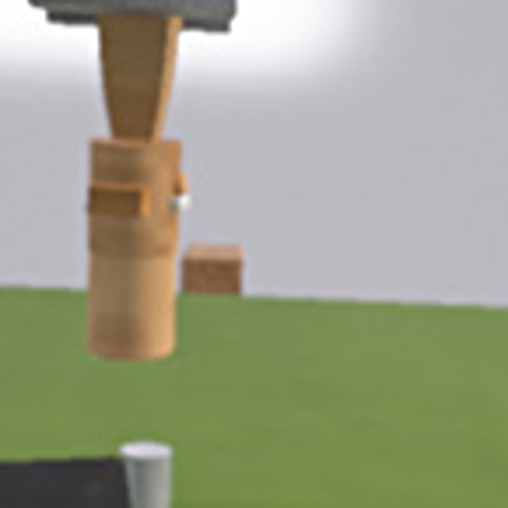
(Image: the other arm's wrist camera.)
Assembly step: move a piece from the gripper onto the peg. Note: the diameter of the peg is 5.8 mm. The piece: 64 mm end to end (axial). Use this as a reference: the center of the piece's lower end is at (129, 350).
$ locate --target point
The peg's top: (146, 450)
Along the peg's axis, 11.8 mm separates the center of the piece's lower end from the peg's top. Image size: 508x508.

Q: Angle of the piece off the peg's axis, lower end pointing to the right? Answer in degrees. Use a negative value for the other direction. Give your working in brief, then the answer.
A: Lower end at (129, 350)
30 mm back along its center line: (137, 87)
If it were straight, that would be at (138, 87)
The difference has a component of 0.5 px to the left
At about 9.05 px/mm, that's 0.5 / 9.05 = 0.1 mm
Its top leans asin(0.1 / 30) = 0° that way
Answer: 0
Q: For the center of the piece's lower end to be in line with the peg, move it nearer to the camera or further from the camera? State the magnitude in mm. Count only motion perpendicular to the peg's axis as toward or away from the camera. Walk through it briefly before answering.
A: Lower end at (129, 350), peg at (146, 450)
Gap along the axis ≈ 11.8 mm
Pushed straight on, it lands at (126, 449)
Its miss has a component of 0.1 px nearer to the camera
Scale that way ≈ 2.37 px/mm
Offset = 0.1 / 2.37 = 0.0 mm
Answer: 0.0 mm
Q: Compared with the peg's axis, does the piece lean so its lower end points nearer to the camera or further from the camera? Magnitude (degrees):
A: further, 5°
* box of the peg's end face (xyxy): [121, 443, 170, 457]
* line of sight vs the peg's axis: 74°
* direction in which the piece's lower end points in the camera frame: [-0.05, 0.98, 0.19]
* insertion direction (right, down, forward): [-0.04, 0.99, 0.11]
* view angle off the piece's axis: 74°
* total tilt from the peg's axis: 5°
